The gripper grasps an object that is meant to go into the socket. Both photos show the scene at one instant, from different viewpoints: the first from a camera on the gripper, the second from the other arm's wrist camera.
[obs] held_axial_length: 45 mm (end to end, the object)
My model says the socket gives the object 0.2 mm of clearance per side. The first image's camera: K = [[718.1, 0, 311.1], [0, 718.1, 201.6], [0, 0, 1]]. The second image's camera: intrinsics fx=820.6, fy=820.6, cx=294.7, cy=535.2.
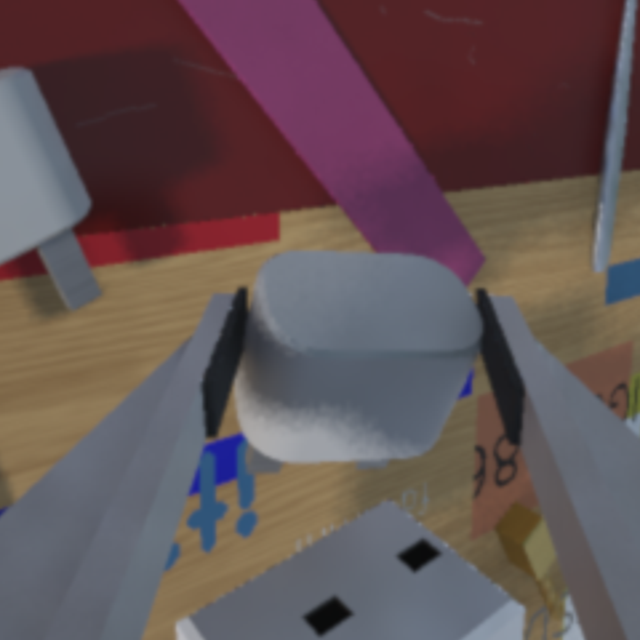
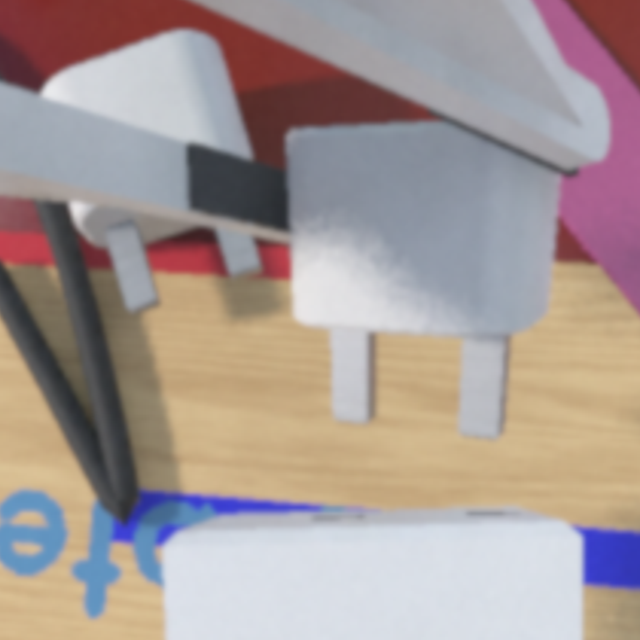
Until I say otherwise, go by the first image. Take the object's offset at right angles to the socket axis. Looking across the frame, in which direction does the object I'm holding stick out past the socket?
To the left.
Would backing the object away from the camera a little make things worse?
Yes
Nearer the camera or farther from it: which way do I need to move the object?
Nearer the camera.
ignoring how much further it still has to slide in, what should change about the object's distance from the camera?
make it closer
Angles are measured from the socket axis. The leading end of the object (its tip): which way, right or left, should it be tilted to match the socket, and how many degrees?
Right, 14°
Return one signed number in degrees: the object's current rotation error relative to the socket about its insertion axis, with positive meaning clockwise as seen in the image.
24
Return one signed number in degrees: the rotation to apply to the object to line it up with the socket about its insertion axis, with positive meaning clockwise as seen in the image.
-24
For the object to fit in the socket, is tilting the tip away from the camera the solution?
No
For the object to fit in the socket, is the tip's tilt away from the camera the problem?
Yes
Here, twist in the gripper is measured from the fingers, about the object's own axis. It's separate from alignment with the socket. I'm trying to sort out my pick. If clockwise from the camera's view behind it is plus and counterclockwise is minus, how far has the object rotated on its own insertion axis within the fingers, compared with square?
-14°
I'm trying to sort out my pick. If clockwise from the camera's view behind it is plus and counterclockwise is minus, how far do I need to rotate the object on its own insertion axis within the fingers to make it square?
14°
